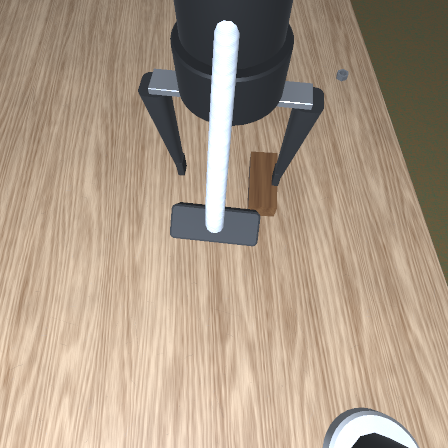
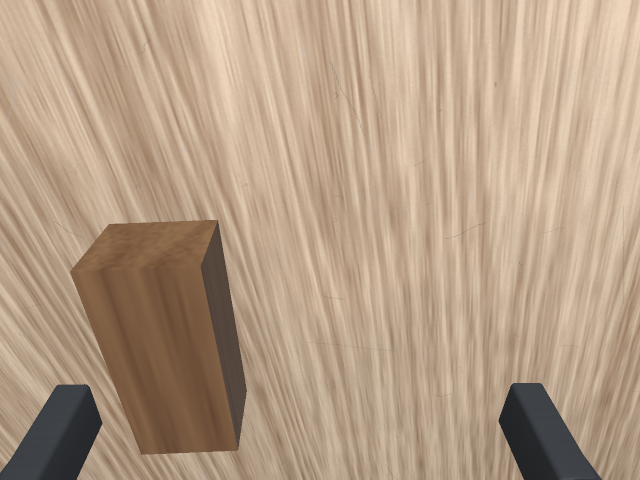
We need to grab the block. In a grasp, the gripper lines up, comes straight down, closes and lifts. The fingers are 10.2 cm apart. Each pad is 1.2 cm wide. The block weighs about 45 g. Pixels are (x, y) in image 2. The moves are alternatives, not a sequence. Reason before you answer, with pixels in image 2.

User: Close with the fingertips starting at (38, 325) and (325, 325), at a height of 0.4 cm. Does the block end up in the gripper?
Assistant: Way in: clear.
The fingers overlap it by 2.2 cm from their tips.
Width at the pads: 3.5 cm
Once gripped, the pads press on it head-on.
Weight: about 45 g
Center of mass: (177, 344), 0.0 cm horizontally from the middle of where it's gripped
The pads can hold that.
Answer: Yes

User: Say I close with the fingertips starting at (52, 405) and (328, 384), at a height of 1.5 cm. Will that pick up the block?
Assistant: Way in: clear.
The fingers overlap it by 1.2 cm from their tips.
Width at the pads: 3.5 cm
Once gripped, the pads press on it head-on.
Weight: about 45 g
Center of mass: (177, 344), 2.4 cm horizontally from the middle of where it's gripped
The pads can hold that.
Answer: Yes.

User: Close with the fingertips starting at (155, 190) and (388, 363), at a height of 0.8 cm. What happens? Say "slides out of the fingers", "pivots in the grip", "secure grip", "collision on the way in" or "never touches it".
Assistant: Way in: clear.
The fingers overlap it by 1.9 cm from their tips.
They meet a corner or a slope.
That's too steep for friction to hold.
Answer: slides out of the fingers

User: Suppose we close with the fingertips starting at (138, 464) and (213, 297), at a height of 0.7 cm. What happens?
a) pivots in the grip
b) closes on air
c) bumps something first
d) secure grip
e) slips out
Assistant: Way in: a finger hits the block at (215, 341).
Answer: c
